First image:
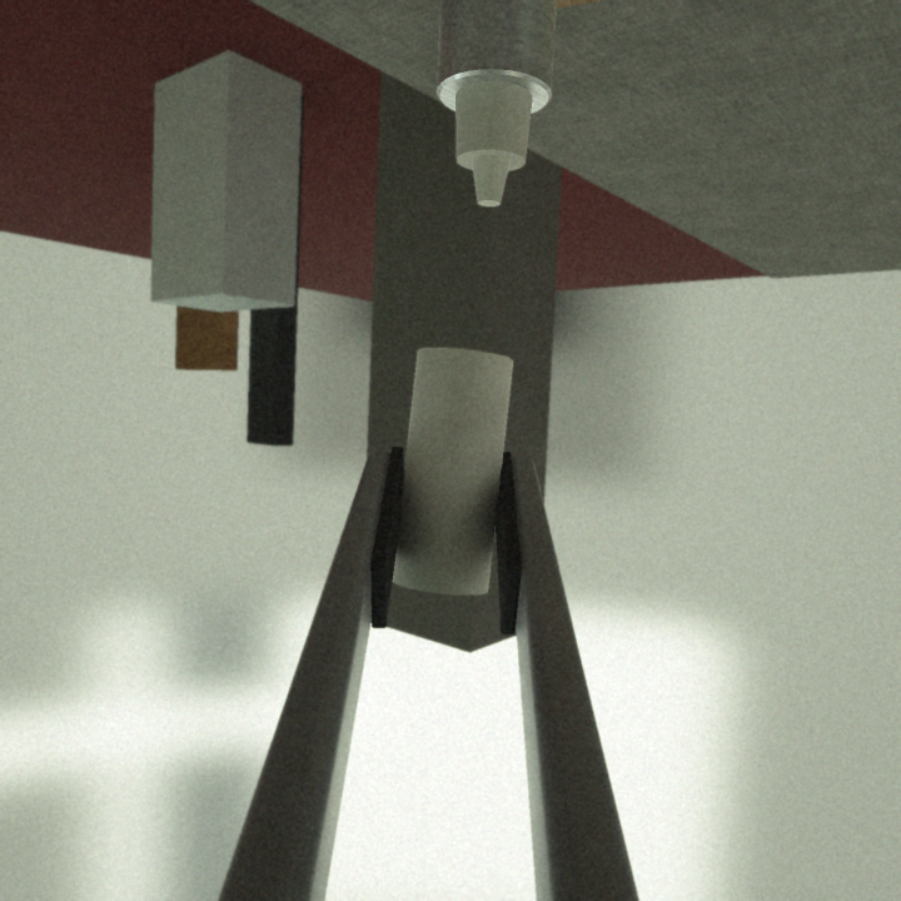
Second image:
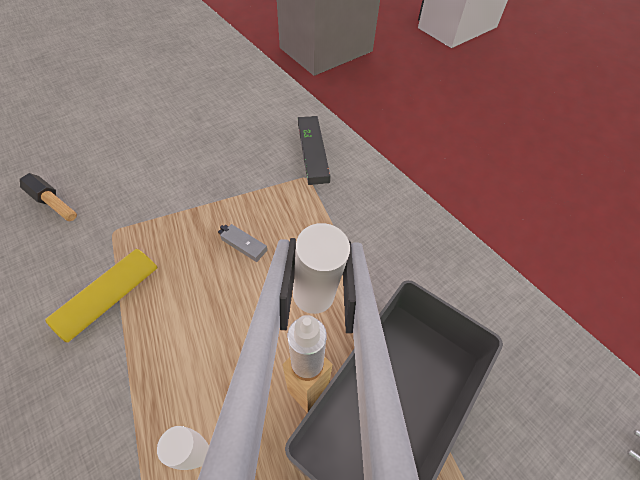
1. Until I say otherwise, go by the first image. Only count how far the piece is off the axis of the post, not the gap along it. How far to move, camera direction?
2 mm toward the camera.

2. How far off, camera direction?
2 mm too far from the camera.

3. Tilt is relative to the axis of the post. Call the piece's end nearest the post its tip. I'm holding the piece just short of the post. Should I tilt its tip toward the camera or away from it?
Toward the camera.

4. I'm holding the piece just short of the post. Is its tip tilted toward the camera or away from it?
Away from the camera.

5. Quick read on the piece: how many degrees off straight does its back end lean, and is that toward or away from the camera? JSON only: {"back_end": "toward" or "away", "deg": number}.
{"back_end": "toward", "deg": 4}

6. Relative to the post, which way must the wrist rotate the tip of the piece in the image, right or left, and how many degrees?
Left, 4 degrees

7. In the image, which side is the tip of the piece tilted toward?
Right

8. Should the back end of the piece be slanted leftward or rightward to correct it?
It should be slanted rightward.

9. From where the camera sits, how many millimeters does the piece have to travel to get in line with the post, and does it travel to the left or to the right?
3 mm, to the right

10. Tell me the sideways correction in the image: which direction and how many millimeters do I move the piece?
Right, 3 mm
